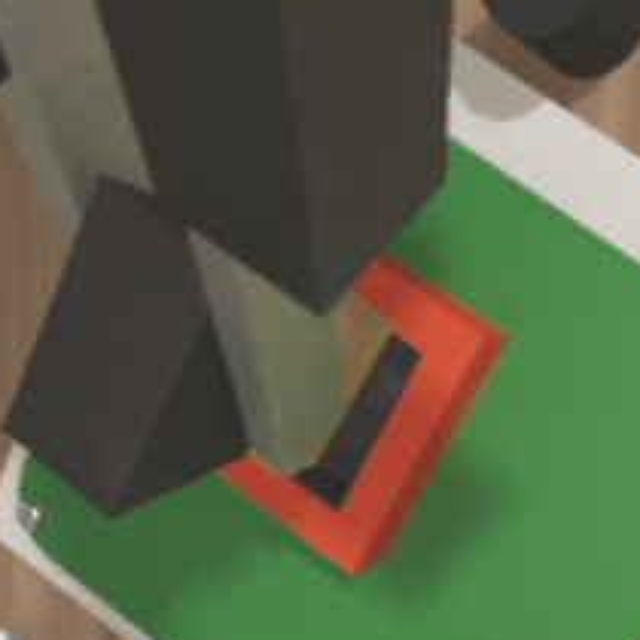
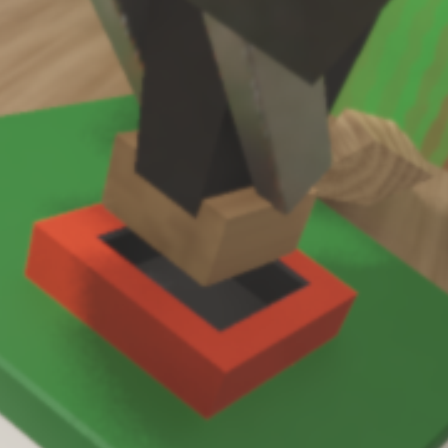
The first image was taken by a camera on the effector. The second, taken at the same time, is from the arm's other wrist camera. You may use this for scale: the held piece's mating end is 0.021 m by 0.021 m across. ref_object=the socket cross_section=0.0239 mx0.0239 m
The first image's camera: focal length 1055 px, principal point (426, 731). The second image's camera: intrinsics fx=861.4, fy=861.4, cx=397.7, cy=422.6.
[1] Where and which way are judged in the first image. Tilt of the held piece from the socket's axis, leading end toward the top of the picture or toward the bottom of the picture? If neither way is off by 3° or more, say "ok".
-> ok

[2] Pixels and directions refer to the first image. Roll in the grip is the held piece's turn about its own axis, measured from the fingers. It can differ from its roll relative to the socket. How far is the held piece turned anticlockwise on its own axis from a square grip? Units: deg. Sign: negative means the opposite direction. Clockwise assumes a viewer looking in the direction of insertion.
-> -3.9

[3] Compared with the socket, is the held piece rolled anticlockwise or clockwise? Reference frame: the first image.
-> Clockwise

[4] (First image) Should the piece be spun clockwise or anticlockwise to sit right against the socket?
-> anticlockwise

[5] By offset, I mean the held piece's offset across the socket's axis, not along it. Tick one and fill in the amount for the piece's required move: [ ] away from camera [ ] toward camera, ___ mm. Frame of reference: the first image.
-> Away from camera, 2.9 mm

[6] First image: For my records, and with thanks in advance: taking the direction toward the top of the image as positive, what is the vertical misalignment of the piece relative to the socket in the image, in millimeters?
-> +4.8 mm

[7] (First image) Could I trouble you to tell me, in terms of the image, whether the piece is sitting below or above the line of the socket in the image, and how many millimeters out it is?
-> Above, 4.8 mm

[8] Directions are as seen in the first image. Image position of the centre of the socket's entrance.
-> (306, 385)

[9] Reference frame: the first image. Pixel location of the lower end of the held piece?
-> (295, 348)

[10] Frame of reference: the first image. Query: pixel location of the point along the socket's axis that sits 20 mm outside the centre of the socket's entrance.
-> (227, 391)

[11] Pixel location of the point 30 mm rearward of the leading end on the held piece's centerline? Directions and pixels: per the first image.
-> (158, 354)

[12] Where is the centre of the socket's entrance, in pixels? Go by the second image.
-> (209, 261)

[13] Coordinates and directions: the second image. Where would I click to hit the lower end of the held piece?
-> (201, 232)

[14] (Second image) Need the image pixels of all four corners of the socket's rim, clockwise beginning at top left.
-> (101, 237), (201, 204), (306, 282), (219, 328)

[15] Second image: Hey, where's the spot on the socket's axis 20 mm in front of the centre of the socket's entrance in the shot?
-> (246, 154)

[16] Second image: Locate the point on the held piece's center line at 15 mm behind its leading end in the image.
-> (228, 144)

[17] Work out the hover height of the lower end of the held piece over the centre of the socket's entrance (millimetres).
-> 7.6 mm

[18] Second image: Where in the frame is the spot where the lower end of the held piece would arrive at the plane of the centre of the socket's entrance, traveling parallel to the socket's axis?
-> (188, 271)

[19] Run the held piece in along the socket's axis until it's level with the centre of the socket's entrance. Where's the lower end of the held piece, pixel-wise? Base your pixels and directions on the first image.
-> (322, 347)

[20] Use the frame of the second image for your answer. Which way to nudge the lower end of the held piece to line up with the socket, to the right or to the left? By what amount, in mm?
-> Right, 2.6 mm

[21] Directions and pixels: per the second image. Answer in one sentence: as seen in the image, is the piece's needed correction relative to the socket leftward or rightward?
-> Its needed correction is rightward.
